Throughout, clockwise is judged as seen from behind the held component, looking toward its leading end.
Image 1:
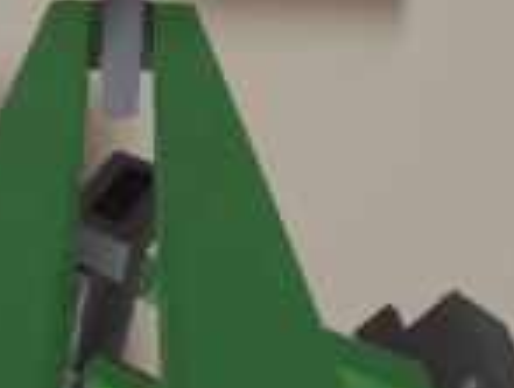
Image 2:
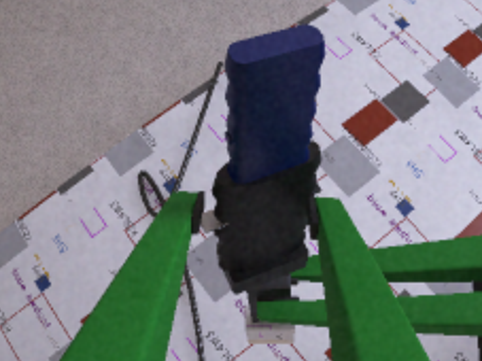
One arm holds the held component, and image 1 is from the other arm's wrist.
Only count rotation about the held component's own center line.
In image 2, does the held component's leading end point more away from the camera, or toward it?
away

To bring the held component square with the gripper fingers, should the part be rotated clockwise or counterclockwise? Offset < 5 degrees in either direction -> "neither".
clockwise

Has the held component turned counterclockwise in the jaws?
yes

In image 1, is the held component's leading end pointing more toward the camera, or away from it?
toward
